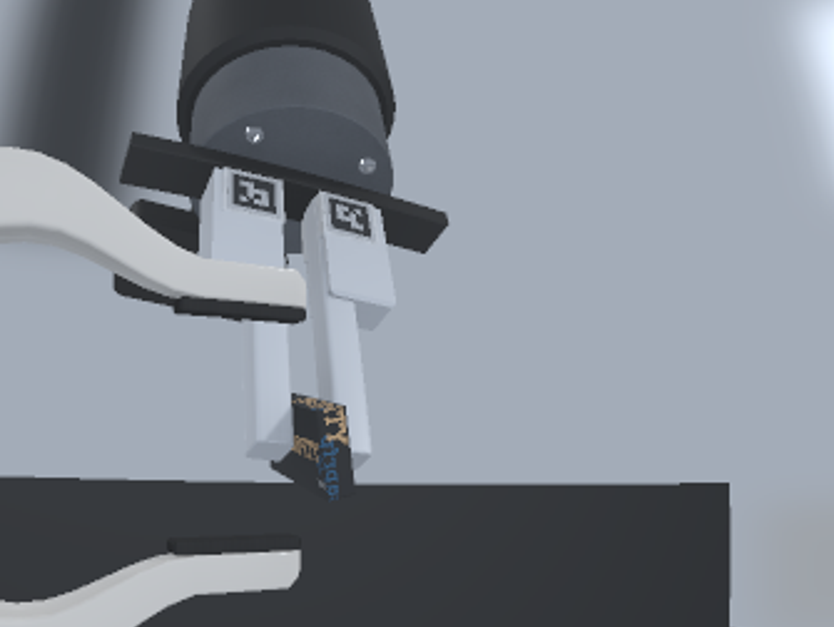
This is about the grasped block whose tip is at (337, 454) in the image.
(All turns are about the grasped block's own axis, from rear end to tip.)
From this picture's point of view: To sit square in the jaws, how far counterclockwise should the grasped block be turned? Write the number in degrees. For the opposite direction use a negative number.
-18

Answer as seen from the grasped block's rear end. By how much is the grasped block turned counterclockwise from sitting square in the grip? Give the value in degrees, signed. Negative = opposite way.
-18

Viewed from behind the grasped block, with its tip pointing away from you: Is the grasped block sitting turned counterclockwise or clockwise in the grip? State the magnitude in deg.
clockwise, 18 degrees

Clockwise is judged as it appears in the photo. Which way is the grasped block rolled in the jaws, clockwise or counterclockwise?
counterclockwise

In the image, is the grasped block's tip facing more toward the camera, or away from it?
toward
